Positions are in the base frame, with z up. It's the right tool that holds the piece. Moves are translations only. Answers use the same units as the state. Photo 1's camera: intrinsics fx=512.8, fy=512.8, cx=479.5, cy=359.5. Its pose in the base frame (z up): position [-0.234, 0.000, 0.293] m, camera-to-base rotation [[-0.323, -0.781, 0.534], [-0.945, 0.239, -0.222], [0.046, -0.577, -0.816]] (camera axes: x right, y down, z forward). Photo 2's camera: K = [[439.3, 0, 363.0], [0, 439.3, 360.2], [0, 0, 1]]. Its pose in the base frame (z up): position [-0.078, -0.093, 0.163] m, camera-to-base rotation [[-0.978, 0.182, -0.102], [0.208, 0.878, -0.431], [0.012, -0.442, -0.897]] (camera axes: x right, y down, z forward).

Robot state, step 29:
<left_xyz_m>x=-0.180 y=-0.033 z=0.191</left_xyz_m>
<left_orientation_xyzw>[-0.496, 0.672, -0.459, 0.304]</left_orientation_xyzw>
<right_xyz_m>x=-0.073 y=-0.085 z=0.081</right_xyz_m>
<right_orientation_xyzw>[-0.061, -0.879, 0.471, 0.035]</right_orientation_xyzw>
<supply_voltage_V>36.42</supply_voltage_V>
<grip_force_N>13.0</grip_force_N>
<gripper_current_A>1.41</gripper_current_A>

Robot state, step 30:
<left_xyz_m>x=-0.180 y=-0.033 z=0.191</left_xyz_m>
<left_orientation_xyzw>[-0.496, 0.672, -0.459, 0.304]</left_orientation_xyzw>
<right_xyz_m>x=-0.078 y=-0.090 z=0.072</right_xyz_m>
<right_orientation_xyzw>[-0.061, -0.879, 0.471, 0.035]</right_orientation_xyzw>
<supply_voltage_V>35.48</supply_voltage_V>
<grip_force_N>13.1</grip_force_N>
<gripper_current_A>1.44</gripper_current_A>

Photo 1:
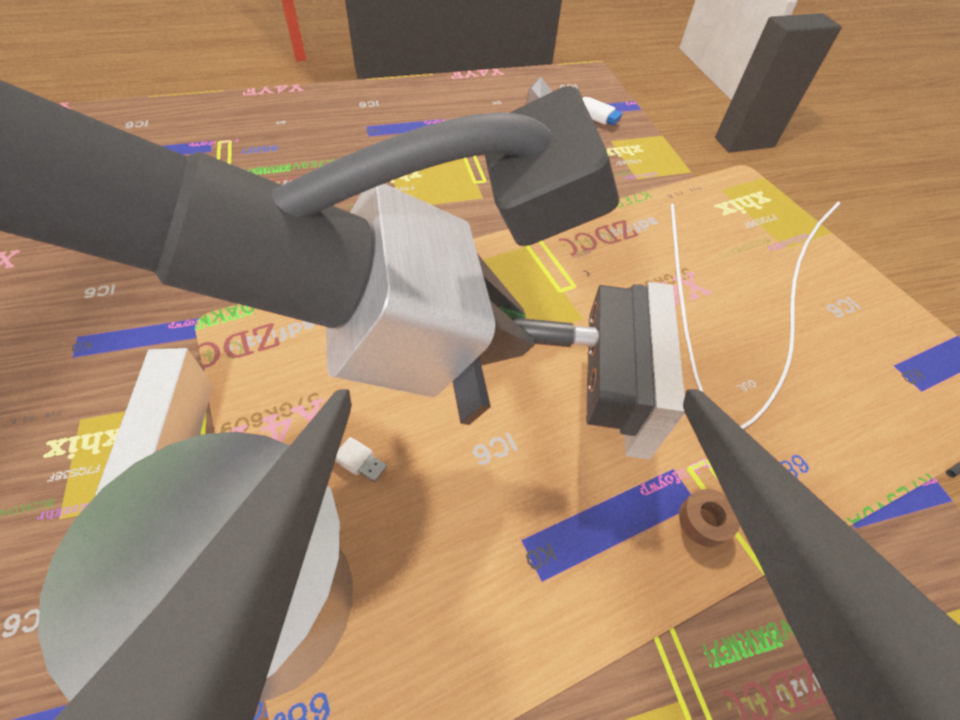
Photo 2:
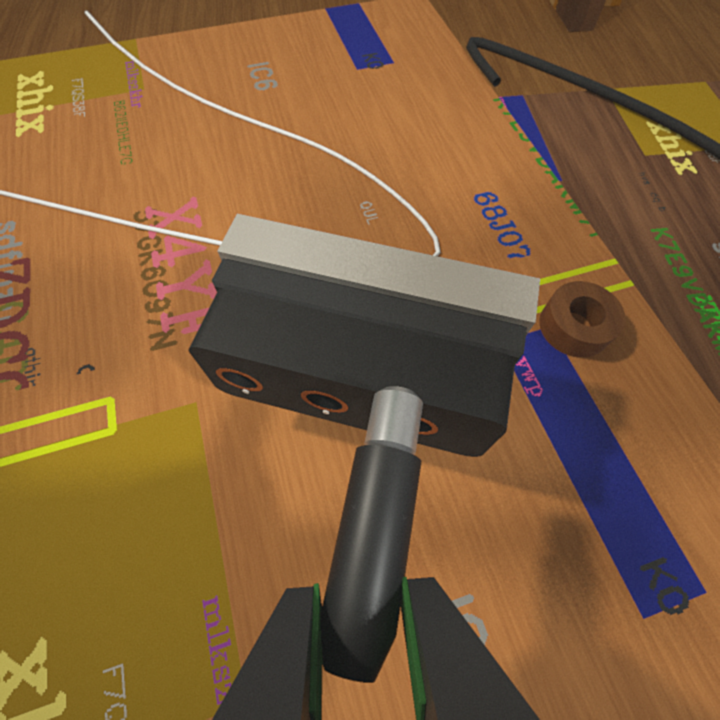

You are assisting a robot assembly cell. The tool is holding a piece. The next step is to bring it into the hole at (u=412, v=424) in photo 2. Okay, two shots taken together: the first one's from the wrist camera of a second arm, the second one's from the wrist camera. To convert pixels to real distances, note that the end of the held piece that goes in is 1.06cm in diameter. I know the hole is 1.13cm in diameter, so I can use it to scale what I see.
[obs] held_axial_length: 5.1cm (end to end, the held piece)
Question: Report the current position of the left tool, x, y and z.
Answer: x=-0.180 y=-0.033 z=0.191
